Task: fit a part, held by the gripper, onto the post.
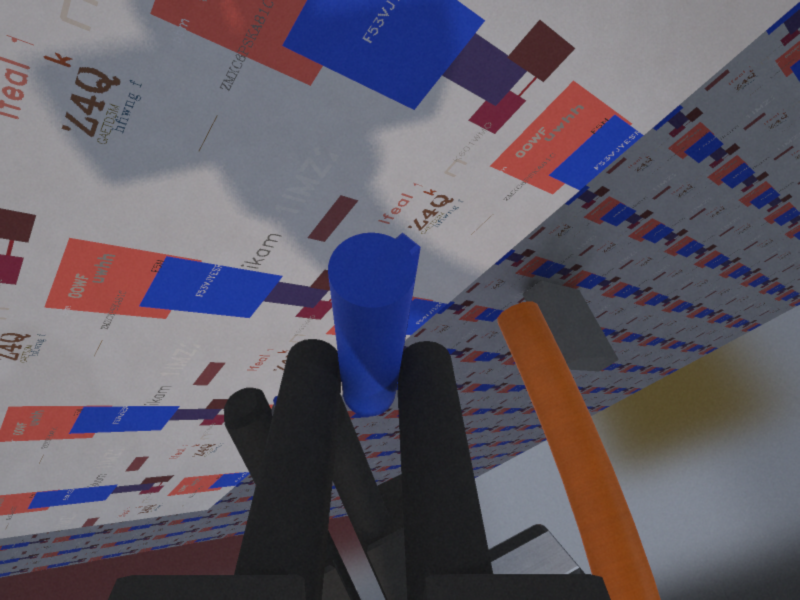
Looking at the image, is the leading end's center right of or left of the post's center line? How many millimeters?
22 mm right
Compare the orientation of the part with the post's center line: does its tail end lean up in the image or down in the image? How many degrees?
4 degrees up
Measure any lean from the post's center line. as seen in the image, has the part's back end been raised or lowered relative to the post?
it's been raised.
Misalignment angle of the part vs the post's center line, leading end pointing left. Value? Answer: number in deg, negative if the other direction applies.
+1
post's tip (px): [278, 400]
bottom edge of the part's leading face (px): [368, 417]
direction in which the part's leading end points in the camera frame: [-0.05, 0.46, 0.89]
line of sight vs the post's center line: 17 degrees
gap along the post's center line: 9 mm
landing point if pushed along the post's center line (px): [370, 400]
